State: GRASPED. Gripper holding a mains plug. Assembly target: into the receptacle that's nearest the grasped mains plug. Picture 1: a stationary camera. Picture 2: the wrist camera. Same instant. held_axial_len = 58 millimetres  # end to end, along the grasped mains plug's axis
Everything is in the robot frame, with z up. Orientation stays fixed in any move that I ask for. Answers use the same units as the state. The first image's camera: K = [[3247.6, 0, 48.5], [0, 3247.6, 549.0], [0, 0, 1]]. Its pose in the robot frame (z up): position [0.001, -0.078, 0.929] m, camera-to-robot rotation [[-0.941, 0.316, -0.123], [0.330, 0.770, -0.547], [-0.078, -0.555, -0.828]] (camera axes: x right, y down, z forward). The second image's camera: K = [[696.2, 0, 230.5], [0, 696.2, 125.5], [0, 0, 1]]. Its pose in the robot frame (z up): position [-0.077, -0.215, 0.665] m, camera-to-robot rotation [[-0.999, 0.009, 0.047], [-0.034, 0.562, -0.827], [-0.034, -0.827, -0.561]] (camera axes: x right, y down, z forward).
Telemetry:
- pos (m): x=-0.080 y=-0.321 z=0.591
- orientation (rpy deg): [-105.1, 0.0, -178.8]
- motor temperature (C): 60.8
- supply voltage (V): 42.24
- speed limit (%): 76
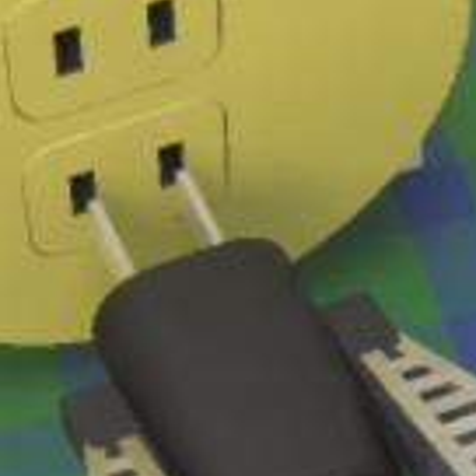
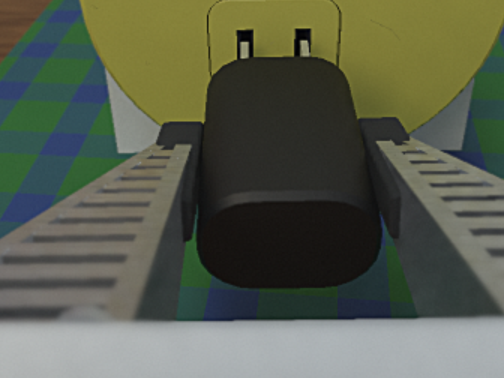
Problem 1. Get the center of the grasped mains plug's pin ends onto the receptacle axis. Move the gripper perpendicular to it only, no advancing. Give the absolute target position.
x=-0.080 y=-0.321 z=0.591
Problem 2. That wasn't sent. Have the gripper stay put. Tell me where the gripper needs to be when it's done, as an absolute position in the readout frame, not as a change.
x=-0.080 y=-0.321 z=0.591
